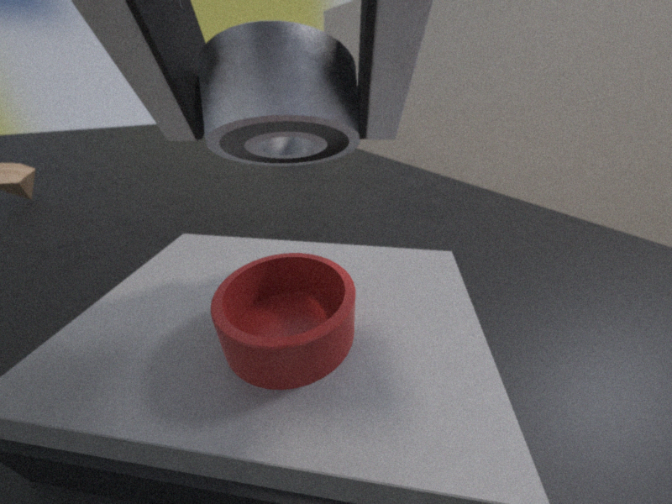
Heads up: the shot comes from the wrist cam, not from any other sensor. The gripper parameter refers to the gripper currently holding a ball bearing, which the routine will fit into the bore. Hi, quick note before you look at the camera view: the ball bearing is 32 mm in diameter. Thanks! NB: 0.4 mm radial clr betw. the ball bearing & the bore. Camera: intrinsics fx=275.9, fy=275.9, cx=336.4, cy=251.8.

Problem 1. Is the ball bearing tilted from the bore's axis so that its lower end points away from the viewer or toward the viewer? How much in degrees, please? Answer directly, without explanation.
Toward, 29°

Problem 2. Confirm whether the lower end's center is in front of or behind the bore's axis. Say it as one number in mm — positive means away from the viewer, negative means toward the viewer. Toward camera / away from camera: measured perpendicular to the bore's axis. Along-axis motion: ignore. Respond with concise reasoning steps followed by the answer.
Lower end at (286, 146), bore at (285, 289)
Gap along the axis ≈ 36.2 mm
Pushed straight in, it lands at (300, 279)
Its miss has a component of 8.4 px away from the viewer
Scale that way ≈ 2.22 px/mm
Offset = 8.4 / 2.22 = 3.8 mm
Answer: 3.8

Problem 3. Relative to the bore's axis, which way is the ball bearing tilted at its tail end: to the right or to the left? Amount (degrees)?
Right, 2°

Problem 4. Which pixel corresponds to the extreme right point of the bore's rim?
(343, 281)

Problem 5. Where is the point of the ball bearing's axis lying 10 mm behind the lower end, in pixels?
(282, 99)

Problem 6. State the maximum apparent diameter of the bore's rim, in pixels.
124 px

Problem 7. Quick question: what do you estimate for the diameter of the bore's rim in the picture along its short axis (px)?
79 px

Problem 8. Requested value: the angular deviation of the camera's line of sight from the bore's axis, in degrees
51°

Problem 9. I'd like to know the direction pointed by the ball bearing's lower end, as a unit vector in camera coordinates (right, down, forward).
[0.07, 1.00, 0.07]

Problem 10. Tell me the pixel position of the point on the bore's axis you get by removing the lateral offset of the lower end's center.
(266, 151)
